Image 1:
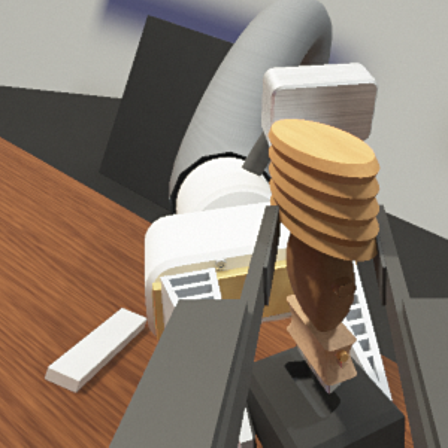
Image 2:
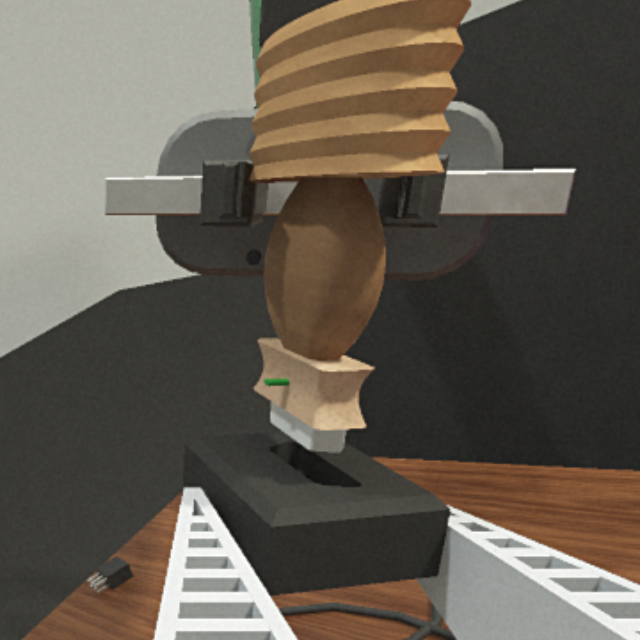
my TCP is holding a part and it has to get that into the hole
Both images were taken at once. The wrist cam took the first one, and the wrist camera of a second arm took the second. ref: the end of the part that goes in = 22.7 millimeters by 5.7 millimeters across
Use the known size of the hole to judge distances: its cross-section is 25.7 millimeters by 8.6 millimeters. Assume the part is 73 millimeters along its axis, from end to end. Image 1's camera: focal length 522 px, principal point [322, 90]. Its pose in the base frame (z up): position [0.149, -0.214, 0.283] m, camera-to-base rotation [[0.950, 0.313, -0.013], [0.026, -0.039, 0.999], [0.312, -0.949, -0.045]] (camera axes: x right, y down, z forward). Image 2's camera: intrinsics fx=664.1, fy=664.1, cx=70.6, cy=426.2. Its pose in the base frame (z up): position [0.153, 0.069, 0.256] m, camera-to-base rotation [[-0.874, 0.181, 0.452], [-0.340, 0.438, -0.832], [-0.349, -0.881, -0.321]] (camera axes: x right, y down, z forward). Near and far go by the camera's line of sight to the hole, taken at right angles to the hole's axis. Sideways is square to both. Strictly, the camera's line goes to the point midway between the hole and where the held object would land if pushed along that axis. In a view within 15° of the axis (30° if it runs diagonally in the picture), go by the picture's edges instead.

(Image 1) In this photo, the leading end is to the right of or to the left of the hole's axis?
Right

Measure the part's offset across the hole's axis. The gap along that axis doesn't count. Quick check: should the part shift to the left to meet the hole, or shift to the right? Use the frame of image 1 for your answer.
It should shift to the left.

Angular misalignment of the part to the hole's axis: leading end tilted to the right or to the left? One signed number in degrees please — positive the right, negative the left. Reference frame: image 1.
0

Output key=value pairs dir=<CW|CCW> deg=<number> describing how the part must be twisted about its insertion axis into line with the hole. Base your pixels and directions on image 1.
dir=CCW deg=2

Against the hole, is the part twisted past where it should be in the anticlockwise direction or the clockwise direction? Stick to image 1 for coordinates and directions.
clockwise
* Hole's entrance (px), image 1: [313, 384]
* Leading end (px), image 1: [319, 367]
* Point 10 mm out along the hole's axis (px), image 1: [312, 356]
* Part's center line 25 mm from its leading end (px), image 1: [319, 292]
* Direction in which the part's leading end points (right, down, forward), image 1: [0.01, 0.98, 0.19]
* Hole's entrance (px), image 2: [309, 463]
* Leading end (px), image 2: [301, 434]
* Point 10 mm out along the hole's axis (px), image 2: [314, 416]
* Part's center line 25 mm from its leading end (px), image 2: [315, 310]
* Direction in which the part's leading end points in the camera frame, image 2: [0.01, 0.95, 0.32]
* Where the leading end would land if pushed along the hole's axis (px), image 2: [298, 462]
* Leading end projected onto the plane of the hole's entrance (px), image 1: [319, 384]
